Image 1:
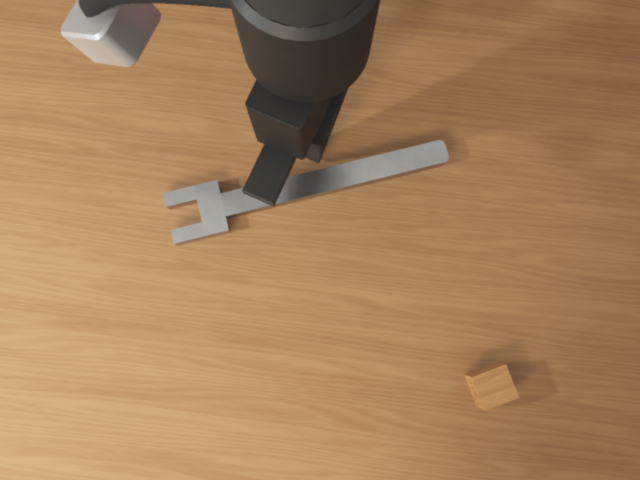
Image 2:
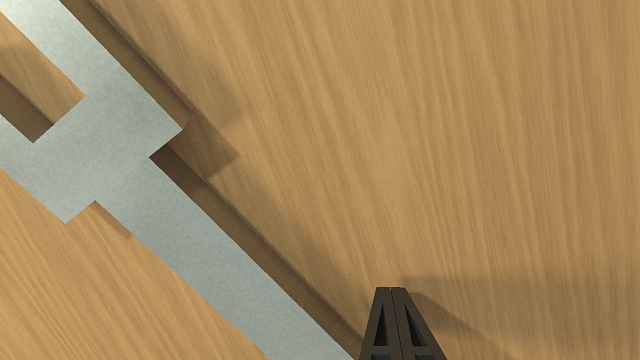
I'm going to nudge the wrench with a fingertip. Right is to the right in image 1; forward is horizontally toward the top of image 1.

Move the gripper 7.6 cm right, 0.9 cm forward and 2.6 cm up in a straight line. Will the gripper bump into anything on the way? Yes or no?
No
